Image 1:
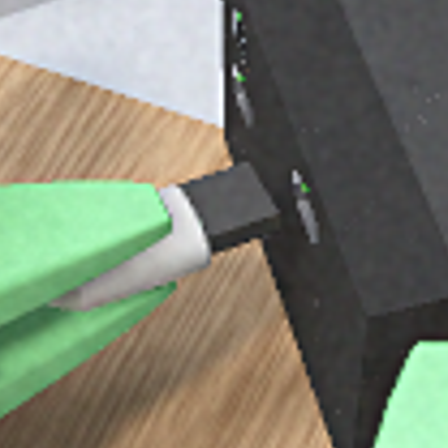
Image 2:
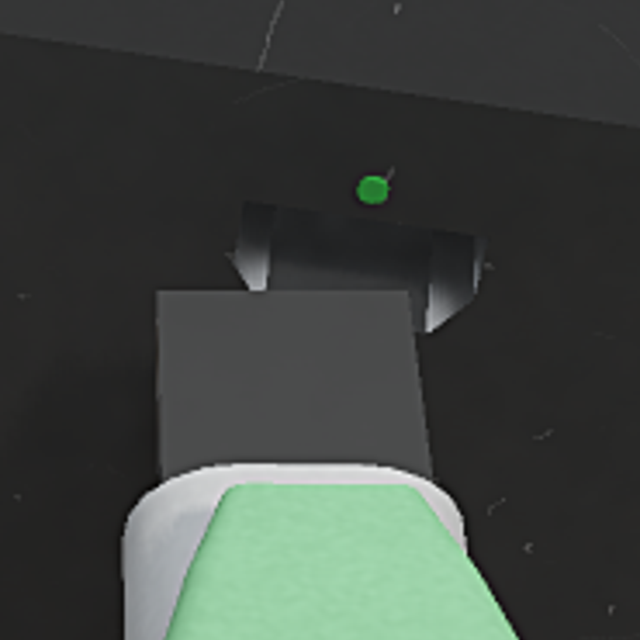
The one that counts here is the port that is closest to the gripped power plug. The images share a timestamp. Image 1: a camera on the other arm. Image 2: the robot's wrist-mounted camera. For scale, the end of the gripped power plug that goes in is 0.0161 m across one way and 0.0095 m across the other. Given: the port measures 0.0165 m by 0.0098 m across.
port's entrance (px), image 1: (305, 209)
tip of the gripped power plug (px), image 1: (264, 200)
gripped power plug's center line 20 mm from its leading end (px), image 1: (177, 230)
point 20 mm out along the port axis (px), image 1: (213, 230)
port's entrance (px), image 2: (355, 271)
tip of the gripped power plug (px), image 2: (278, 339)
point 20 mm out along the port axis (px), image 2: (333, 492)
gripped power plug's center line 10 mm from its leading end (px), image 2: (286, 452)
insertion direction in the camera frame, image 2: [0.15, -0.71, 0.69]
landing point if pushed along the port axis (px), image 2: (288, 260)
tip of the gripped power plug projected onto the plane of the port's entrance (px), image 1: (299, 192)
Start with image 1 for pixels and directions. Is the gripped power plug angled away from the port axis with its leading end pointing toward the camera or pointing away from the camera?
away
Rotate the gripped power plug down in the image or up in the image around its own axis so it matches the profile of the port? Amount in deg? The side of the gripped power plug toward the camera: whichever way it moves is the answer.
down, 4.0 deg
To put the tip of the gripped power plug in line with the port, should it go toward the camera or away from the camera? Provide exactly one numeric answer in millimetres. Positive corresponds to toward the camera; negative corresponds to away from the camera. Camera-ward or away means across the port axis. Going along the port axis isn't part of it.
2.6
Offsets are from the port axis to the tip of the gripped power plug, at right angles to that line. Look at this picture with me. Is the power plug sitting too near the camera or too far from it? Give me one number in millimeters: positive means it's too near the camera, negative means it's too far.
-2.6 mm
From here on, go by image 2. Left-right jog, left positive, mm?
-4.6 mm
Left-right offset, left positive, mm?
4.6 mm
